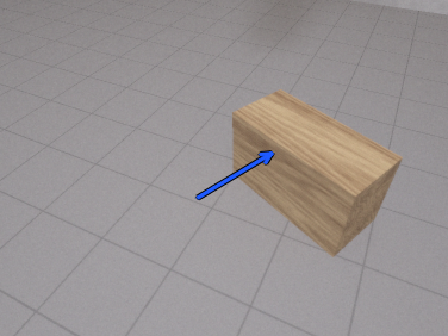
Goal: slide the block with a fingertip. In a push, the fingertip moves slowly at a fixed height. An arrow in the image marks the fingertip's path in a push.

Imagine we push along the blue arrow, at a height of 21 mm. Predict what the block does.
It slides, and turns clockwise by about 40° (seen from above).

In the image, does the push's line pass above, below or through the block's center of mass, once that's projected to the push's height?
Above it
